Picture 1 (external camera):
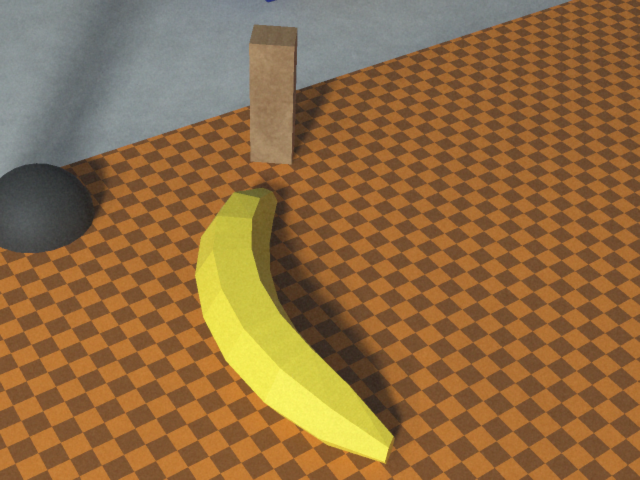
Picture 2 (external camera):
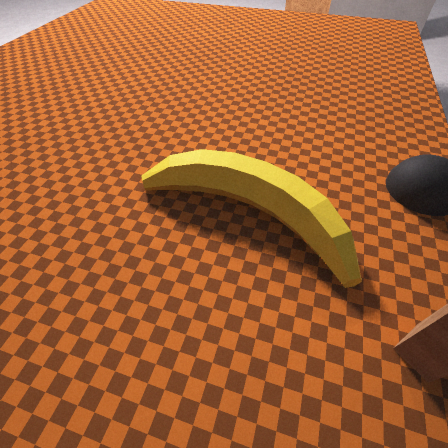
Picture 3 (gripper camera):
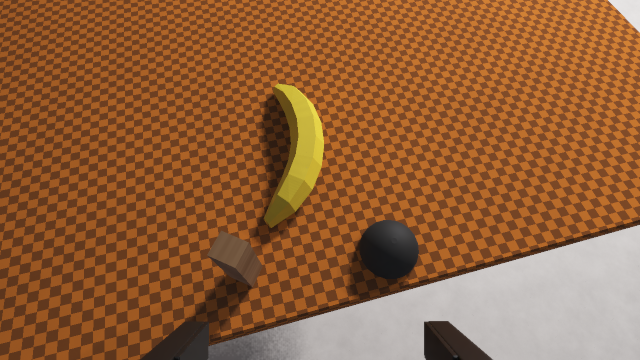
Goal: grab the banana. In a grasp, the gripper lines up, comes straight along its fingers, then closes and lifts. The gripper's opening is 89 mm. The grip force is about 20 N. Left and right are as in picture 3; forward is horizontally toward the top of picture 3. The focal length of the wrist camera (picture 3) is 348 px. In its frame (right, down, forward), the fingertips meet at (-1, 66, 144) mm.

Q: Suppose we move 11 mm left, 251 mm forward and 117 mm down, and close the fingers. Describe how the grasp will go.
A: The fingers miss it, and close on air.

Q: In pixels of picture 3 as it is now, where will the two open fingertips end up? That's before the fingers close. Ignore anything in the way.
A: (264, 80) and (350, 80)

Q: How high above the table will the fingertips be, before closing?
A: 49 mm

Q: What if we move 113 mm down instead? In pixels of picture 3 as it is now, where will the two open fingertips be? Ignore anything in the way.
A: (253, 347) and (379, 346)

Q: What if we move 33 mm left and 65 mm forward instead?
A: (160, 196) and (339, 196)

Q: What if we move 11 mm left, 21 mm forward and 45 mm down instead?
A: (217, 302) and (377, 301)

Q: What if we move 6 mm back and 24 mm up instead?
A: (186, 356) and (445, 356)

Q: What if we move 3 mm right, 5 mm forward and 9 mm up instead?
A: (212, 325) and (436, 324)
